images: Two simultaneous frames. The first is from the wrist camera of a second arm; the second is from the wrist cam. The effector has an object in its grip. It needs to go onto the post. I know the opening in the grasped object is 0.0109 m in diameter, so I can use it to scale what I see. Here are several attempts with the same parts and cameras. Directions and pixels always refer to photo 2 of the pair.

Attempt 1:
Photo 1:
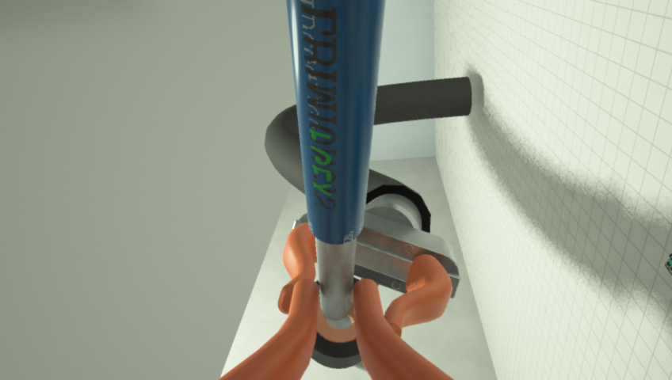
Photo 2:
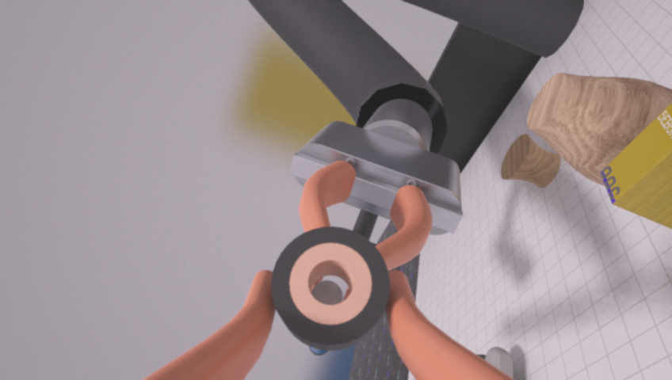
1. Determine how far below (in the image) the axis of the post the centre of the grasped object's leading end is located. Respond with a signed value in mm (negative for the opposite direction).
2
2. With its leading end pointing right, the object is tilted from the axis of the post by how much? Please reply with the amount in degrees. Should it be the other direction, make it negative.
2.2
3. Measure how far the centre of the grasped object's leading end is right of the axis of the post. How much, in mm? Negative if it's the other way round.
1
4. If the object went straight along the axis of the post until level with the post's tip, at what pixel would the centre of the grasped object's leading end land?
(329, 302)
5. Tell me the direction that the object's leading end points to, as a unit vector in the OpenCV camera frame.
[-0.01, 0.44, 0.90]

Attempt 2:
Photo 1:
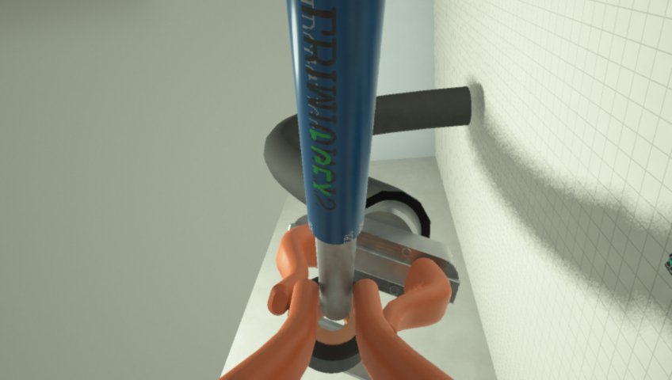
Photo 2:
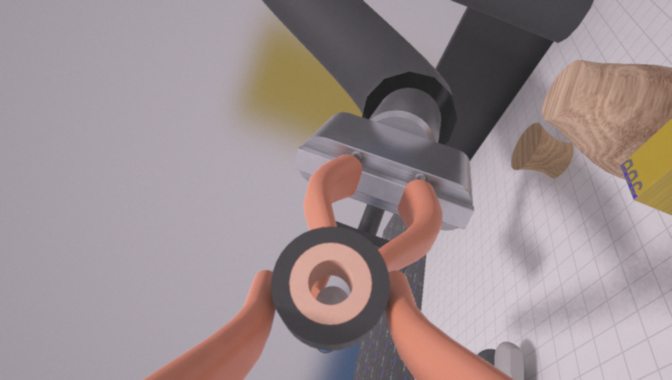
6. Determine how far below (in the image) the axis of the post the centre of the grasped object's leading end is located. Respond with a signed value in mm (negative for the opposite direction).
-1
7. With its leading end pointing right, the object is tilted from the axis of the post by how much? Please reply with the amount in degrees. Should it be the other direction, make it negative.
1.3
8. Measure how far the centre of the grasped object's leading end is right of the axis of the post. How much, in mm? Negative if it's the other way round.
-1
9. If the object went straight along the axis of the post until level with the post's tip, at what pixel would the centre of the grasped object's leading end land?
(330, 297)
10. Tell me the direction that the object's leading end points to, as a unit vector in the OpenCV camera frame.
[-0.01, 0.44, 0.90]
